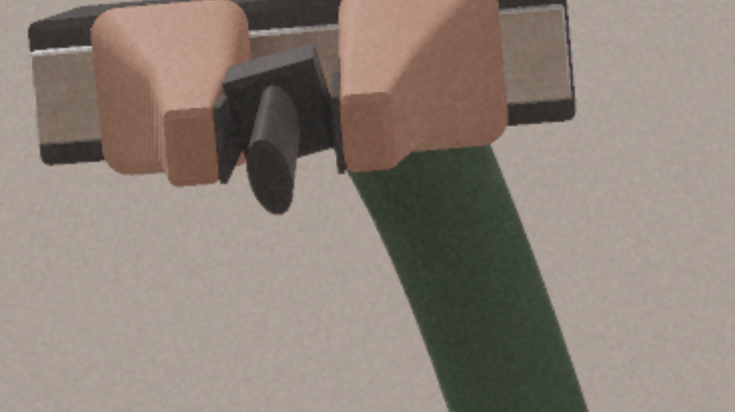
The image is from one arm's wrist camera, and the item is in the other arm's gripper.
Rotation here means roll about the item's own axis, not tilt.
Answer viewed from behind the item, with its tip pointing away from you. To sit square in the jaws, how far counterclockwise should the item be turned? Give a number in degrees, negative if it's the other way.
11
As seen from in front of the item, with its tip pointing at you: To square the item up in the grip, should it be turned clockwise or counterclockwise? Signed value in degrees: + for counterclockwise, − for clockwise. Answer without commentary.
-11
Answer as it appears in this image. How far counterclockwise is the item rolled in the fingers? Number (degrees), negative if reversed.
11
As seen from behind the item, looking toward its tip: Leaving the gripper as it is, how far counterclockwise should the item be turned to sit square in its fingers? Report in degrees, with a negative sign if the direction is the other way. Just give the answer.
11
